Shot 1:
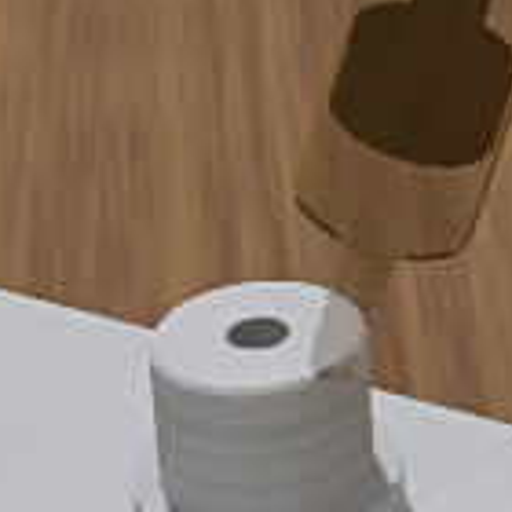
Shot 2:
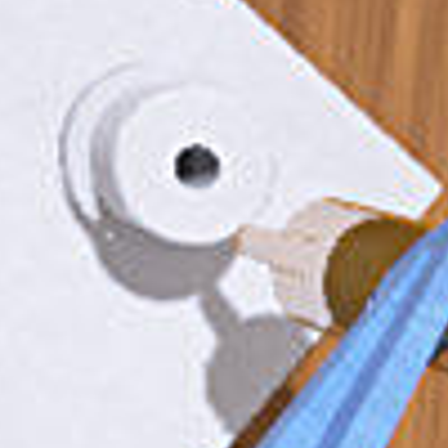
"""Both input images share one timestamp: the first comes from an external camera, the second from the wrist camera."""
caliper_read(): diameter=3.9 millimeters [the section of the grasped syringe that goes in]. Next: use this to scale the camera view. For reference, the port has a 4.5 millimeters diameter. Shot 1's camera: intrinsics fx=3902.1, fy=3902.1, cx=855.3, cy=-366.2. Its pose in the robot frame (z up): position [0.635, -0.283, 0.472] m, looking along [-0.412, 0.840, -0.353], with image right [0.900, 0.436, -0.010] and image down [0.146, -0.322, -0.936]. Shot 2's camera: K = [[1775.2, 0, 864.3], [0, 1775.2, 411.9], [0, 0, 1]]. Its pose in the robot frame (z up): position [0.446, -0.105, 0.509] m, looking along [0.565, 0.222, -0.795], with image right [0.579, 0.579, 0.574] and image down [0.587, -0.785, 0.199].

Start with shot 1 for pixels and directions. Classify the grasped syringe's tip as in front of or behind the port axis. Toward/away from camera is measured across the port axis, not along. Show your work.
Shot 1: tip at [331, 367], port at [257, 333]
Shot 2: tip at [244, 239], port at [197, 167]
Let g be the gap along the axis, d the offset away from shot 1's camera, and s the offset to the right in shot 1
s ≈ 4.9 mm
In shot 1 it looks -2.8 mm out along the axis: 0.86 g + 0.51 d - 0.01 s = -2.8
In shot 2 it looks 5.4 mm across the axis (down is positive): -0.98 d - 0.22 s = 5.4
Solving: g = 0.7 mm, d = -6.6 mm
=> In front

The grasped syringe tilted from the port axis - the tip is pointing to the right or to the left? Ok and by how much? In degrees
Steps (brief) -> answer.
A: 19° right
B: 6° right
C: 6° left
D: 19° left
Tip at [331, 367]
20 mm back along its center line: [412, 119]
If it were straight, that would be at [314, 108]
The difference has a component of 97.1 px to the right
At about 15.0 px/mm, that's 97.1 / 15.0 = 6.5 mm
Its tail end leans asin(6.5 / 20) = 19° that way, so its tip points to the left
=> D

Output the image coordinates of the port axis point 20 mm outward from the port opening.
[239, 79]

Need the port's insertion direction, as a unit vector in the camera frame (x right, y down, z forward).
[0.01, 0.94, 0.35]

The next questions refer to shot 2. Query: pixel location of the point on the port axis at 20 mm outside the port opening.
[259, 187]

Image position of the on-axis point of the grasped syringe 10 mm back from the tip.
[307, 258]

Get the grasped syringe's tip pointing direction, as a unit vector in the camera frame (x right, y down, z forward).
[-0.80, -0.23, 0.55]

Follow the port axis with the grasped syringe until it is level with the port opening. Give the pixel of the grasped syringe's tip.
[242, 238]

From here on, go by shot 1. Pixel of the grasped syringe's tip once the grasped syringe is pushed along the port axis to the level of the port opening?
[331, 375]

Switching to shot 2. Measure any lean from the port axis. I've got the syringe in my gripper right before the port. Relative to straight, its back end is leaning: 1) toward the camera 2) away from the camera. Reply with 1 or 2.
2

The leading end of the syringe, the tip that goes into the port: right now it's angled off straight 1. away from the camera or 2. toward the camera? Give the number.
2
